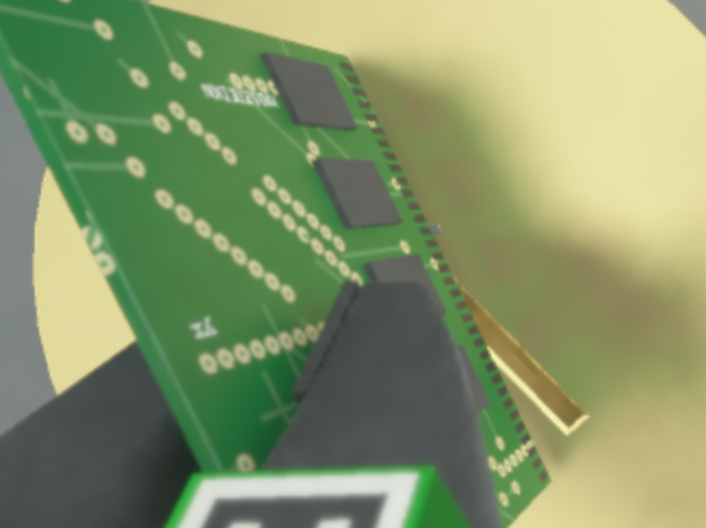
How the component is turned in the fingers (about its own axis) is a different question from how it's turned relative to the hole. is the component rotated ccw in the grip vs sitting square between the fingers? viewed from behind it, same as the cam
yes
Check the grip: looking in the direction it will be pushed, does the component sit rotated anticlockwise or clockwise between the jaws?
It sits rotated anticlockwise between the jaws.
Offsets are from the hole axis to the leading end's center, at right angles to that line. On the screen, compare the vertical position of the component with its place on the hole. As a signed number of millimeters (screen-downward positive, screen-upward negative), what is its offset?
+5 mm
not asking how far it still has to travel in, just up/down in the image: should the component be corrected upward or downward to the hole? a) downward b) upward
b
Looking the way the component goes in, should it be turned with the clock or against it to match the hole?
Against it
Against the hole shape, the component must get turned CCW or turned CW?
CCW
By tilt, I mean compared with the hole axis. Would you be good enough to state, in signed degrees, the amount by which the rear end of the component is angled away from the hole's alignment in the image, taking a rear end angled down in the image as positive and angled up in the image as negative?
-2°
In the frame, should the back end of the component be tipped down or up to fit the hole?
down
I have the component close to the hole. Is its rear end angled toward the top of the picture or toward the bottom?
Top
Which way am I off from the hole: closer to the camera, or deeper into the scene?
Closer to the camera.
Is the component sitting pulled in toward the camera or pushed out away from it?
Pulled in toward the camera, 5 mm.
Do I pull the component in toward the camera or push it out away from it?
Push it out away from the camera, 5 mm.
